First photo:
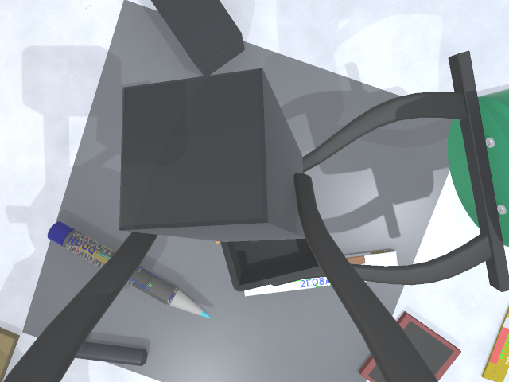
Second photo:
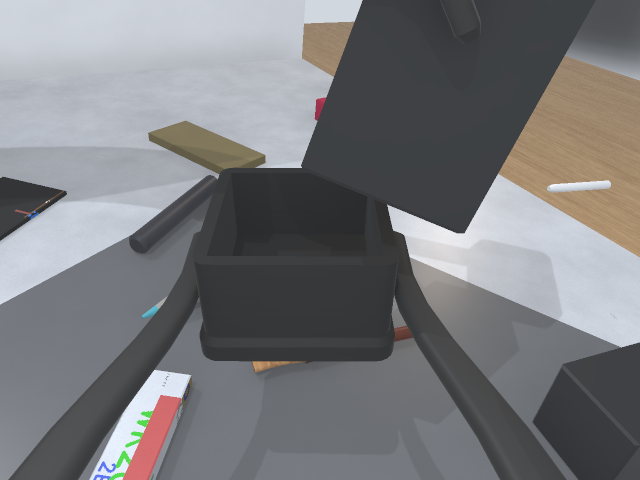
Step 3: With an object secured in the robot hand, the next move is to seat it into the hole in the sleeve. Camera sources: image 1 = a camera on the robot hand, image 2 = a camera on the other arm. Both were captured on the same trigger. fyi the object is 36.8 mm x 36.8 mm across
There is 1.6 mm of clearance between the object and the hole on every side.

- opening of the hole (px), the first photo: [268, 237]
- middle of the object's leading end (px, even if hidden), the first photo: [263, 199]
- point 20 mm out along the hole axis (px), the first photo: [269, 249]
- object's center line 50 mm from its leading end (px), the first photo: [232, 178]
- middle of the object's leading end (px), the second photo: [383, 178]
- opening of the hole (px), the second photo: [298, 209]
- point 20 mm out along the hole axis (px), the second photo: [297, 136]
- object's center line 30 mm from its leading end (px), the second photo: [439, 54]
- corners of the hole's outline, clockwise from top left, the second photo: [231, 172], [369, 173], [384, 256], [206, 255]
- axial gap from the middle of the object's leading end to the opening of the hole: 11 mm
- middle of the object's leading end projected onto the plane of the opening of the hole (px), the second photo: [379, 215]
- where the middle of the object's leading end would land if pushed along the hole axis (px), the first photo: [263, 195]

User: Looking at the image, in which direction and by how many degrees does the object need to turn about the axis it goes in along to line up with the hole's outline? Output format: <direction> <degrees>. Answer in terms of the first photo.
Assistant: counterclockwise 11

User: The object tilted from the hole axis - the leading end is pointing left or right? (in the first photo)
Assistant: right

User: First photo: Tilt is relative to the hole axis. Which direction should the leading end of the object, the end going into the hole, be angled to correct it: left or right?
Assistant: left

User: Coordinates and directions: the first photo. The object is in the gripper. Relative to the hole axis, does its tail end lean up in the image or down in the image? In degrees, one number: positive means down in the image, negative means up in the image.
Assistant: -17

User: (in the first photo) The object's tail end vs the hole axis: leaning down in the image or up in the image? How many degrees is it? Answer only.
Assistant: up, 17°

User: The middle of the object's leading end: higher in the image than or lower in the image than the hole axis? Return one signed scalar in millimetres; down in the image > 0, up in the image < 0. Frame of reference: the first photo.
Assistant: -21

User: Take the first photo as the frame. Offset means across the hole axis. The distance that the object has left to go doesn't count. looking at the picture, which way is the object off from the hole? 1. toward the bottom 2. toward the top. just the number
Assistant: 2

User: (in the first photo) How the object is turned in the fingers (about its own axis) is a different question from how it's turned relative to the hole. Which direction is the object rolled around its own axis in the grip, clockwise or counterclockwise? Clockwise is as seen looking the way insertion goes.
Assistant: counterclockwise

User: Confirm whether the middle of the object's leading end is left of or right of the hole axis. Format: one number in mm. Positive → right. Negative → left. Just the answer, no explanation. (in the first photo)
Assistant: -3

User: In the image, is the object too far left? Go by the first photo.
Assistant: Yes
